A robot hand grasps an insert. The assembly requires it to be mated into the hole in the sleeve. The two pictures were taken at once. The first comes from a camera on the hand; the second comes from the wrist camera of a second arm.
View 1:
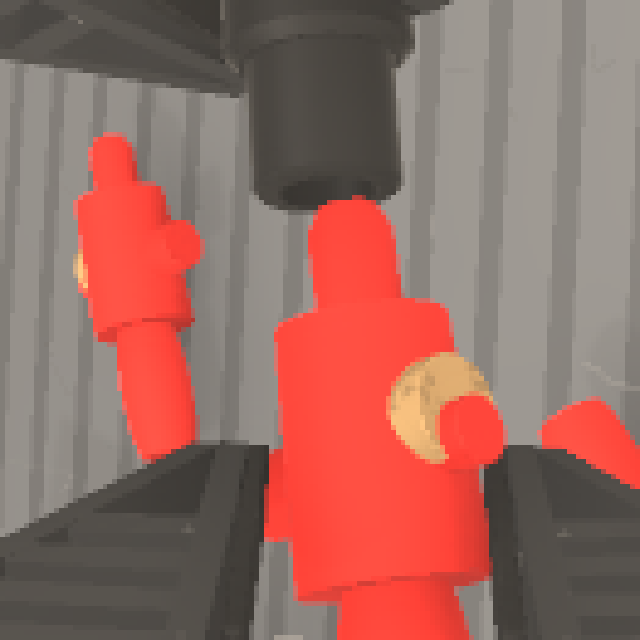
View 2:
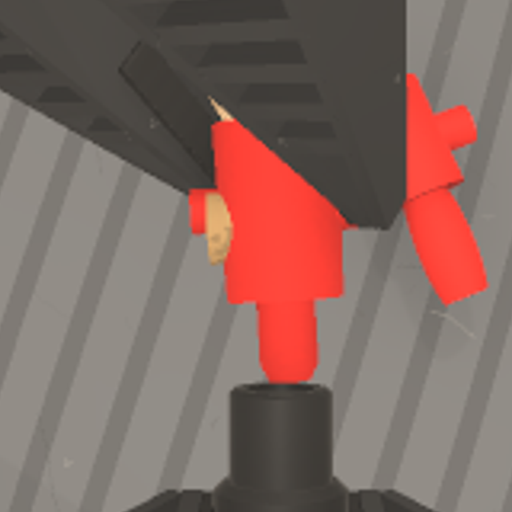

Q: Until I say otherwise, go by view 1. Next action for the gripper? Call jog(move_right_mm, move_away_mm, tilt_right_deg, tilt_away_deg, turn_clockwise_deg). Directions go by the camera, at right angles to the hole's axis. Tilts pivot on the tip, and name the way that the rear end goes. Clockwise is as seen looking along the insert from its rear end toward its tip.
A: jog(-1.1, -2.4, -3, 1, 0)

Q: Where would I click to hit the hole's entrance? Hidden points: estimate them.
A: [327, 192]

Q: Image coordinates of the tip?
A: [346, 209]

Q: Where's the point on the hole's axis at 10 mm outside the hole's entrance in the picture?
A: [337, 345]

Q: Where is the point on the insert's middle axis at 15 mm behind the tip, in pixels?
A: [376, 434]

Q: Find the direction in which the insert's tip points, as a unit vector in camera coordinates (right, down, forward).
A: [-0.12, -0.87, 0.48]

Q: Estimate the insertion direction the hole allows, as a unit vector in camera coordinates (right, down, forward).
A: [-0.07, -0.88, 0.46]

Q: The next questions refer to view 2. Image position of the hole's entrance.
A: [280, 388]

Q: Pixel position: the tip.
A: [290, 380]

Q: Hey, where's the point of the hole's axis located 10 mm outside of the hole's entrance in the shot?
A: [280, 281]

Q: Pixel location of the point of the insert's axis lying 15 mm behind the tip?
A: [281, 223]

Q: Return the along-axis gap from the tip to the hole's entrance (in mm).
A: 0.4

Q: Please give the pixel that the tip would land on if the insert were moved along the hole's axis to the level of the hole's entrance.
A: [290, 384]

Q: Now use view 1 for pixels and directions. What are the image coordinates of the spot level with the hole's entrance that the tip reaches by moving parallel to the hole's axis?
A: [346, 203]
